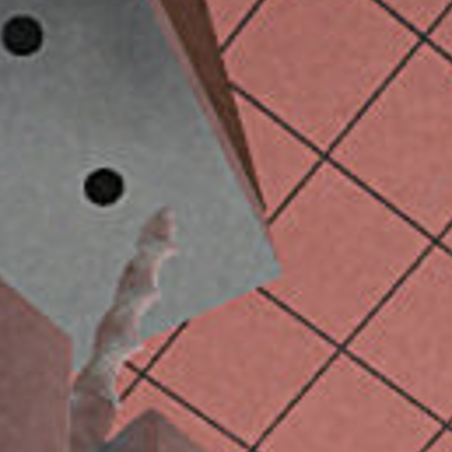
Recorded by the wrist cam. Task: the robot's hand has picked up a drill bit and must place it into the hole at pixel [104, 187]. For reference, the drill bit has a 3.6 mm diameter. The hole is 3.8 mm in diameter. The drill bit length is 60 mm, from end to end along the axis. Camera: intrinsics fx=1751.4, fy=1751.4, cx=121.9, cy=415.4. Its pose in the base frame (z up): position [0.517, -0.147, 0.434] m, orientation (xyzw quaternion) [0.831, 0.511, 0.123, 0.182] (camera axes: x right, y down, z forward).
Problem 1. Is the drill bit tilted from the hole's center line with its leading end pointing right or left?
right
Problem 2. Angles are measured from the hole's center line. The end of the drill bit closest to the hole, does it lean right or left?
It leans right.
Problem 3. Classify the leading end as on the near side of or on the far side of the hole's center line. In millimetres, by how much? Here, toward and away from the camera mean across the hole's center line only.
near side, 3.3 mm
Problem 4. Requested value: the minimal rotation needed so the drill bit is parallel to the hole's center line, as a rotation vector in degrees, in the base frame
[-11, 7, 1]
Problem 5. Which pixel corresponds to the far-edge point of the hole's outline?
(107, 205)
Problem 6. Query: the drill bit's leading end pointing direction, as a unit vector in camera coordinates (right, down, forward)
[0.18, -0.47, 0.87]
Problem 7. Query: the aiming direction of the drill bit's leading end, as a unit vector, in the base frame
[0.04, 0.20, -0.98]
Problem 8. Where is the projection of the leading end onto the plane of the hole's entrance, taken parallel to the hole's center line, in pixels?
(150, 145)
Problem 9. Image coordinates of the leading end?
(165, 226)
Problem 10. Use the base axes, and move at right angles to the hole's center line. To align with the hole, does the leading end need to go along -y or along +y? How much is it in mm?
-y, 5.6 mm
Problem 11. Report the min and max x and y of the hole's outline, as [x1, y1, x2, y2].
[83, 168, 124, 206]
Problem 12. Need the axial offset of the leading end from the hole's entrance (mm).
18.5 mm
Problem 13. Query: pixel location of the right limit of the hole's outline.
(124, 184)
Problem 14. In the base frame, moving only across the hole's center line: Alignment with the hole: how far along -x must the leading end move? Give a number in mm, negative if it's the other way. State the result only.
-1.6
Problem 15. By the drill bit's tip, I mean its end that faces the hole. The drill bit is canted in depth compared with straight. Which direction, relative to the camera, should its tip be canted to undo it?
Toward the camera
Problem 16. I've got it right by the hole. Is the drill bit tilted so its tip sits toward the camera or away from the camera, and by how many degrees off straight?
Tip away from the camera, 3°
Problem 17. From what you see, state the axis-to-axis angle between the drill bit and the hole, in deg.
13°
